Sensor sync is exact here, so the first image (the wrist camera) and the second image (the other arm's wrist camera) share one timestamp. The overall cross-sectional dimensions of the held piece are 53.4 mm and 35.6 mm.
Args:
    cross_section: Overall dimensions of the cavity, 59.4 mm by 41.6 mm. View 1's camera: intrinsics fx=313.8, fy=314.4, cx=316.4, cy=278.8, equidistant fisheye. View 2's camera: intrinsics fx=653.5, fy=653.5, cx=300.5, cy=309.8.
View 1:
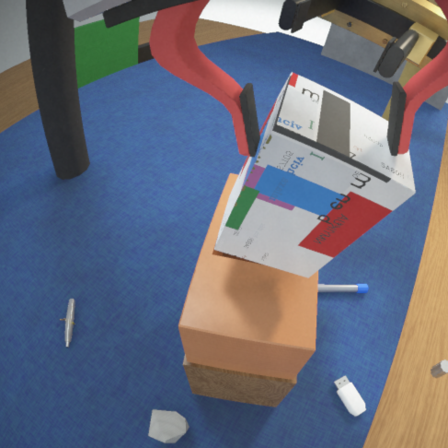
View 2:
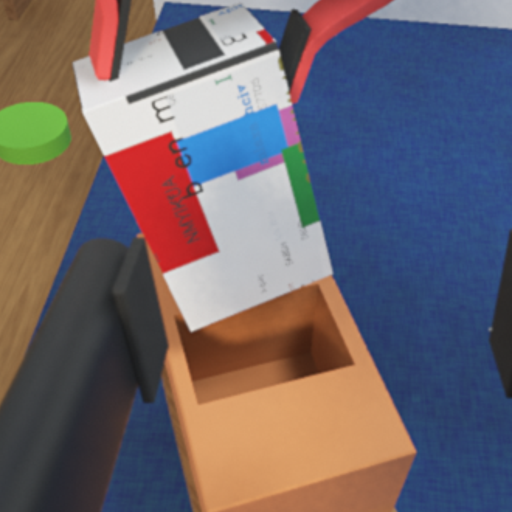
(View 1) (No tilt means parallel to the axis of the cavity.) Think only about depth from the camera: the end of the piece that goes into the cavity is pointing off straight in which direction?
Away from the camera
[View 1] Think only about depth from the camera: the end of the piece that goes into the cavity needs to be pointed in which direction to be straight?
Toward the camera
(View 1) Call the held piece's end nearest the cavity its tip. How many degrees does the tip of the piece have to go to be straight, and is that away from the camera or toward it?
10°, toward the camera
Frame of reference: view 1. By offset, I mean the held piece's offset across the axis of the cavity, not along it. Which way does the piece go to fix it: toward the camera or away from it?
Away from the camera, 16 mm.
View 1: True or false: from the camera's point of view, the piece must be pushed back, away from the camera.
True
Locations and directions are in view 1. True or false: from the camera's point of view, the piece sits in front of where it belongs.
True
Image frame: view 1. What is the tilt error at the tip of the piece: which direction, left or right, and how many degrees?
Left, 13°
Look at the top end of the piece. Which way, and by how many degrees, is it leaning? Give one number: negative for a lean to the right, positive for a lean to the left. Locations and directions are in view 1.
-13°
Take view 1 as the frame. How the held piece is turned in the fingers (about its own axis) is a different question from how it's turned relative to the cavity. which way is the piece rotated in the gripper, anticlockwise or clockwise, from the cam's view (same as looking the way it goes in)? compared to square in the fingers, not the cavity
clockwise
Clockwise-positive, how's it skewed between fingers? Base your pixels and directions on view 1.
+5°
